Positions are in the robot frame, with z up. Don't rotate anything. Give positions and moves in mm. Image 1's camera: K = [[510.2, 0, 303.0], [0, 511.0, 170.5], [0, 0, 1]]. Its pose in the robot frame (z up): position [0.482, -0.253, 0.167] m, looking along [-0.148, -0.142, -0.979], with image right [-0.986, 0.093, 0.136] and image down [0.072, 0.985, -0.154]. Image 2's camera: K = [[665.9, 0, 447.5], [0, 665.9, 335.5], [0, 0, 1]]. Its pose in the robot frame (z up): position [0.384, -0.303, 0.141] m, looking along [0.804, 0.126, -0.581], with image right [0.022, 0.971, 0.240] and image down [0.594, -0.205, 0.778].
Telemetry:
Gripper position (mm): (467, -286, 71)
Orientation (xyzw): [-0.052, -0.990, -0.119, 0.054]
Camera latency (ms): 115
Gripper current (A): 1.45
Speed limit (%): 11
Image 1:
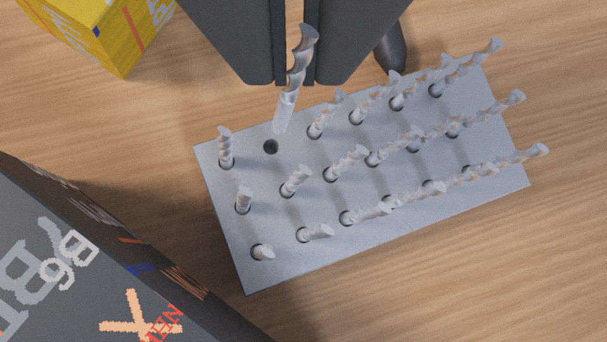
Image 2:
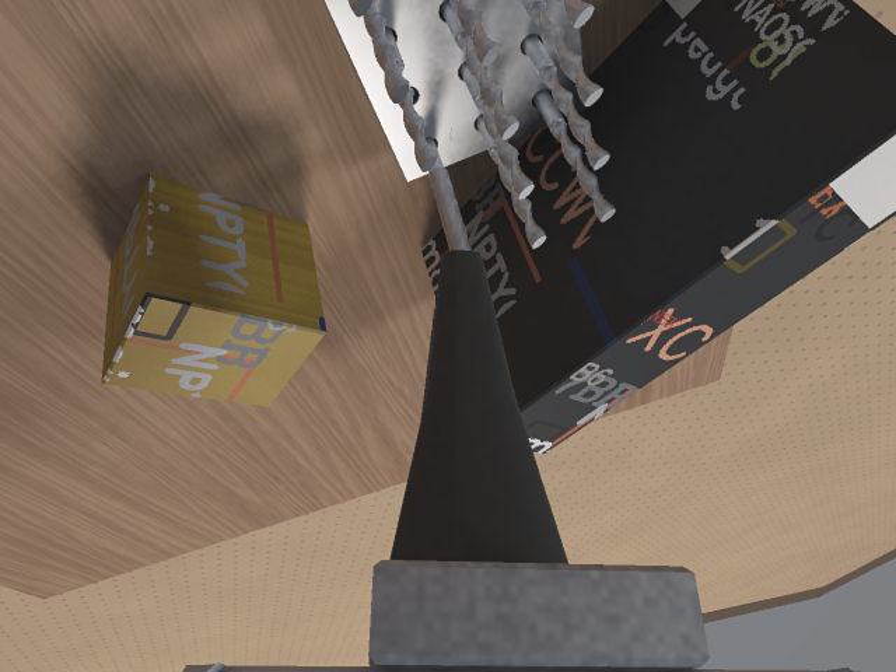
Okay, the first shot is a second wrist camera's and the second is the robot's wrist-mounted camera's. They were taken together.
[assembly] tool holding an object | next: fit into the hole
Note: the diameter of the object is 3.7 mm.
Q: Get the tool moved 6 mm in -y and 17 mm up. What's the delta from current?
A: (0, -6, 17)

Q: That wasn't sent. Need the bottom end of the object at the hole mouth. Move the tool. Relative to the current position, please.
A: (0, -1, -26)

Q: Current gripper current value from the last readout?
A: 1.45 A
